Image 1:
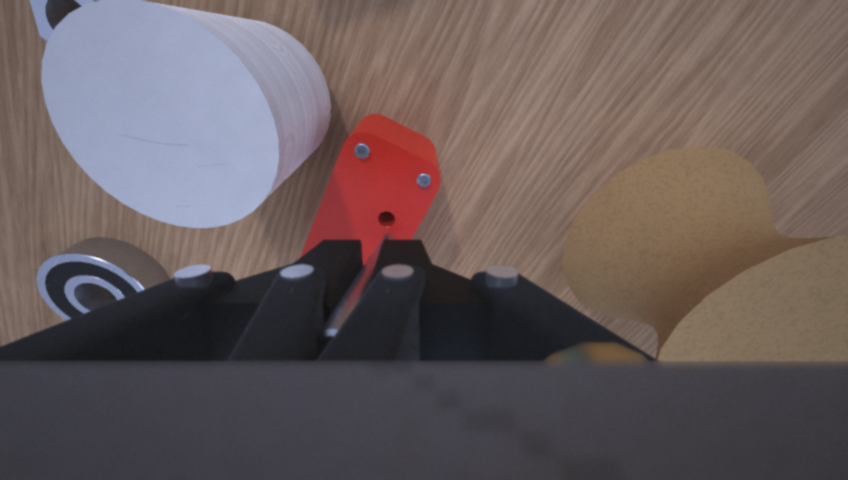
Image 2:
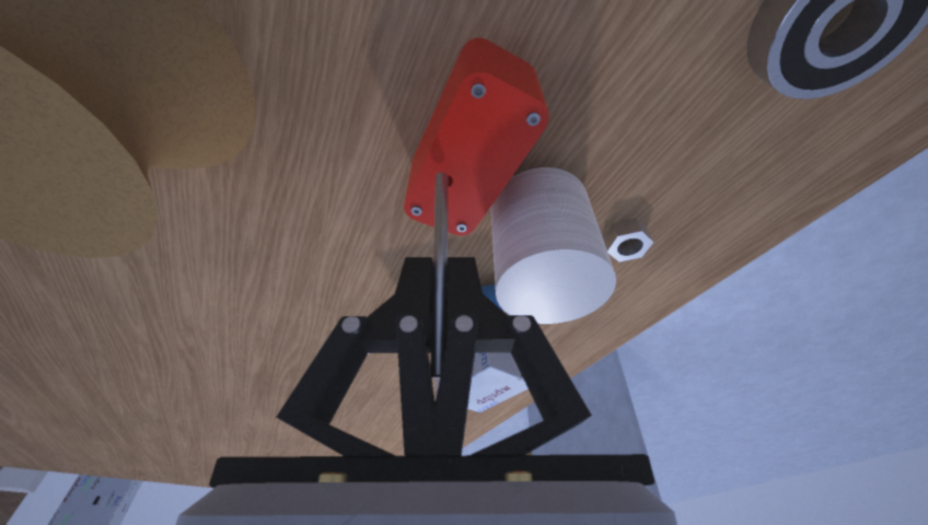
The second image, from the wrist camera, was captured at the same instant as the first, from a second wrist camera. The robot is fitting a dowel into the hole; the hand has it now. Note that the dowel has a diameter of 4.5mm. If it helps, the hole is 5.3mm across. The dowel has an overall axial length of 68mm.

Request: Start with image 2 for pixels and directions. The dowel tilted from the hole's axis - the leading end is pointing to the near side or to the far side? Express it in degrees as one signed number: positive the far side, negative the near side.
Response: -18

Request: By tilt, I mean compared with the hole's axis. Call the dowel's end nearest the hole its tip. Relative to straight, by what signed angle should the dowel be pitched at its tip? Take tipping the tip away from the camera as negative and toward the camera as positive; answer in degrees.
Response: -18°

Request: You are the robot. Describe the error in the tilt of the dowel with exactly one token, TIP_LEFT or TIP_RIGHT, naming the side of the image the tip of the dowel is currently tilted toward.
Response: TIP_LEFT

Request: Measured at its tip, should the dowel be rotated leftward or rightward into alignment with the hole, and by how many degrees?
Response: Rightward, 3°

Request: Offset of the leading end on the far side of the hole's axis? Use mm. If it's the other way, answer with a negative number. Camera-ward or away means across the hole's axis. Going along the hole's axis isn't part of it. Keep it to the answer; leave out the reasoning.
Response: -4.9

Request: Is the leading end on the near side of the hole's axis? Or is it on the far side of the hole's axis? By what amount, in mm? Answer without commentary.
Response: 4.9 mm to the near side
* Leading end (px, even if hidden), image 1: [389, 238]
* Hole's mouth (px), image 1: [386, 219]
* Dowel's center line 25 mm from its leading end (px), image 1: [379, 258]
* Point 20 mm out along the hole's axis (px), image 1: [380, 252]
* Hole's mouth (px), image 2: [445, 181]
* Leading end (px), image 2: [441, 175]
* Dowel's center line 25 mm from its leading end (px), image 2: [440, 238]
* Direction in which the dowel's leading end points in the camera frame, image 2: [-0.01, -0.91, 0.42]
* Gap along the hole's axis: 3.4 mm
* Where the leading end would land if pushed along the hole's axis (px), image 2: [442, 169]
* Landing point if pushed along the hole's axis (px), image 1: [390, 233]
